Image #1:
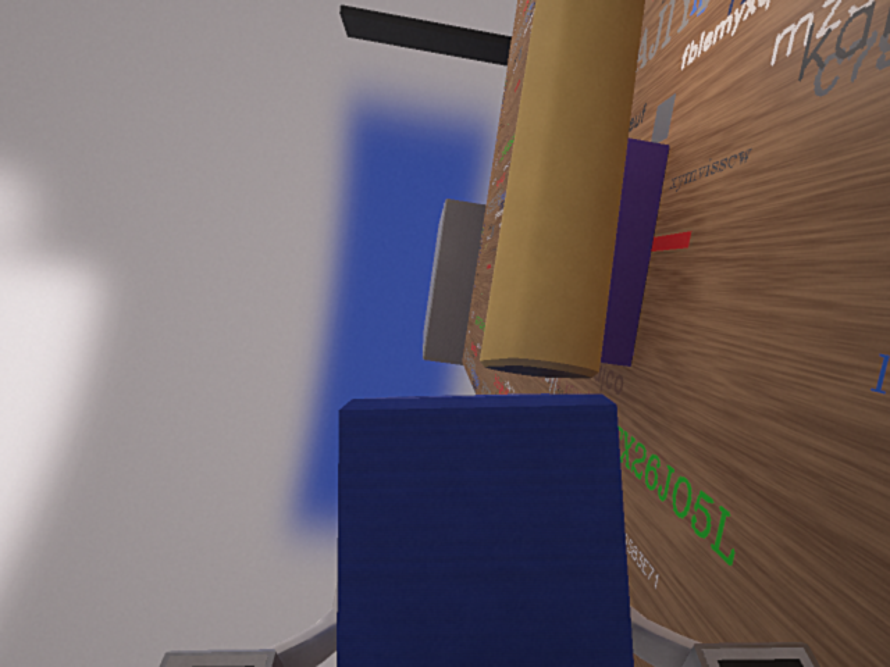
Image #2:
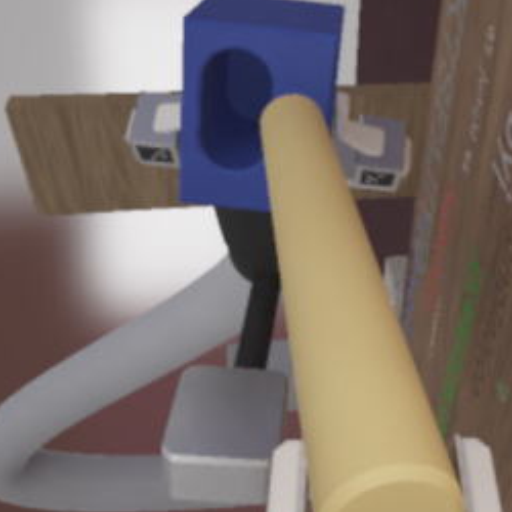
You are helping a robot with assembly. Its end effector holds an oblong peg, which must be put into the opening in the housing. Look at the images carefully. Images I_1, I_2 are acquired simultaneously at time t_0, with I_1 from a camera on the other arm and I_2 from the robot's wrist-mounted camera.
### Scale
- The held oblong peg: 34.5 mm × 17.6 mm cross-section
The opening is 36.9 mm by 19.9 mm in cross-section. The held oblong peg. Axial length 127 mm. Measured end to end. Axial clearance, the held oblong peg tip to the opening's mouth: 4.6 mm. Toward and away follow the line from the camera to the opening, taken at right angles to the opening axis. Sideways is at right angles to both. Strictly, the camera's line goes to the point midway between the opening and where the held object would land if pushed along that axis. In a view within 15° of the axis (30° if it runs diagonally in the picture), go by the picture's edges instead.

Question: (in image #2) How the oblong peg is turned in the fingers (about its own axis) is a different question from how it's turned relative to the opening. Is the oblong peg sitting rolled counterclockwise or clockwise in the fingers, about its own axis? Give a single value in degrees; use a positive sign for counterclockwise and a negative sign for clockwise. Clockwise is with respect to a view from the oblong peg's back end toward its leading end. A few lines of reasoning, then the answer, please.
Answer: Across its leading end, its midline runs from (270, 155) to (323, 145)
Square in the fingers, that would run from (270, 152) to (323, 148)
So it's rolled about 7° counterclockwise
So: +7
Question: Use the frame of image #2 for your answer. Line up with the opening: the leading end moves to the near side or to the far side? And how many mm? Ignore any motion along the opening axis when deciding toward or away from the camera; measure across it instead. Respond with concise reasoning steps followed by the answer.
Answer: Image #2: leading end at (297, 150), opening at (235, 113)
Image #1: leading end at (532, 372), opening at (444, 396)
Let g be the gap along the axis, d the offset away from image #2's camera, and s the offset to the right in image #2
s ≈ 19.9 mm
In image #2 it looks 1.6 mm out along the axis: 0.38 g + 0.92 d - 0.12 s = 1.6
In image #1 it looks 4.6 mm out along the axis: 1.0 g - 0.01 d = 4.6
Solving: g = 4.6 mm, d = 2.4 mm
So: Near side, 2.4 mm
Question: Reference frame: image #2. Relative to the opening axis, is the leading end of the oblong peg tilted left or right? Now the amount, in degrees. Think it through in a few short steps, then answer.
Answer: Leading end at (297, 150)
50 mm back along its center line: (319, 241)
If it were straight, that would be at (277, 239)
The difference has a component of 40.4 px right
At about 4.57 px/mm, that's 40.4 / 4.57 = 8.8 mm
Its back end leans asin(8.8 / 50) = 10° that way, so its leading end points left
So: Left, 10°
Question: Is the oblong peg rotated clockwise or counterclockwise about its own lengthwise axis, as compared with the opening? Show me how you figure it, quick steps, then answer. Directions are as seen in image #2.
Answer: Across its leading end, its midline runs from (270, 155) to (323, 145)
Matched to the opening, that would run from (270, 149) to (323, 151)
So it's rolled about 15° counterclockwise
So: Counterclockwise
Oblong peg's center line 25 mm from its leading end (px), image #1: (548, 257)
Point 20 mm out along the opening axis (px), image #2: (222, 139)
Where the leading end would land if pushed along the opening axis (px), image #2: (298, 144)
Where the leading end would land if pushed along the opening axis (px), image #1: (533, 394)
